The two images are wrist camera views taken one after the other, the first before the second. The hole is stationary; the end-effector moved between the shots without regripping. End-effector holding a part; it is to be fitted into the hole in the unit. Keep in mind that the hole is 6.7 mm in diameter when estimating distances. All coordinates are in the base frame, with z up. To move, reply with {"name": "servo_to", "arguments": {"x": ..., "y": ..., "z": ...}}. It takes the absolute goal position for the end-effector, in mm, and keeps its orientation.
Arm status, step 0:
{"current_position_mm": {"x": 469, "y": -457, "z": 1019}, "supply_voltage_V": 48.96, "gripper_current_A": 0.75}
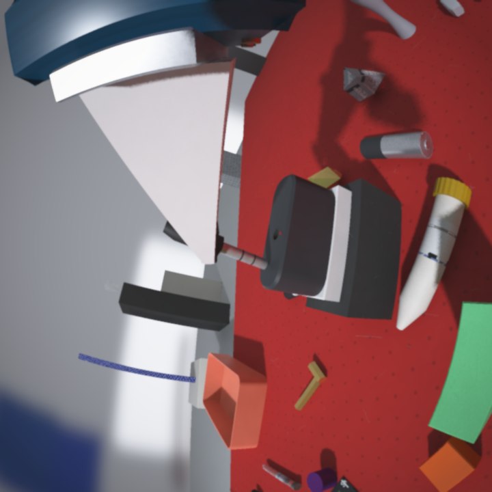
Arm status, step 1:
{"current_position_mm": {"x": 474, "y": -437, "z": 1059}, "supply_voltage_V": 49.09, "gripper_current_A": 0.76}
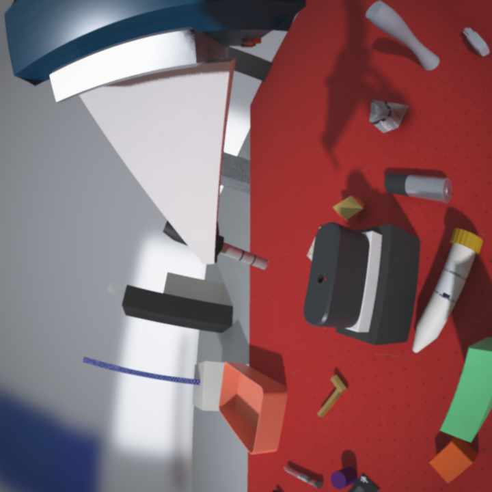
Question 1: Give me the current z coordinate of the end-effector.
1059 mm
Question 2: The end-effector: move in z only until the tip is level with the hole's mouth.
{"name": "servo_to", "arguments": {"x": 474, "y": -437, "z": 1017}}
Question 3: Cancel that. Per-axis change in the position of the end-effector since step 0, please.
{"x": 5, "y": 20, "z": 40}
